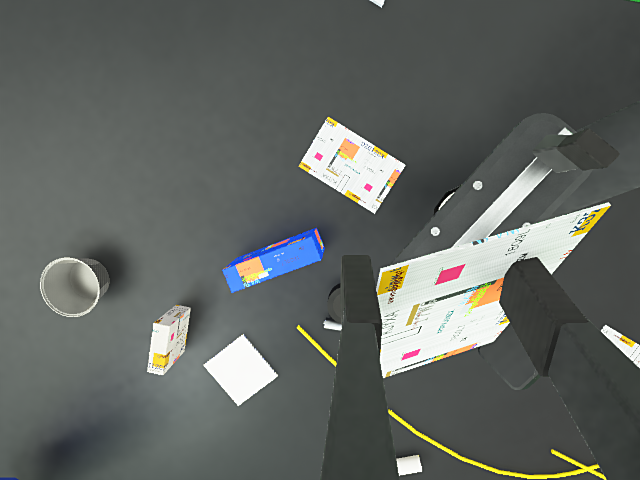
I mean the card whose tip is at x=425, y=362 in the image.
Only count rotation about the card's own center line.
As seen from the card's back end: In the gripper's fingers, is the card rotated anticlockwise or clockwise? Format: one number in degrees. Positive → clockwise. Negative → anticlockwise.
-18.0
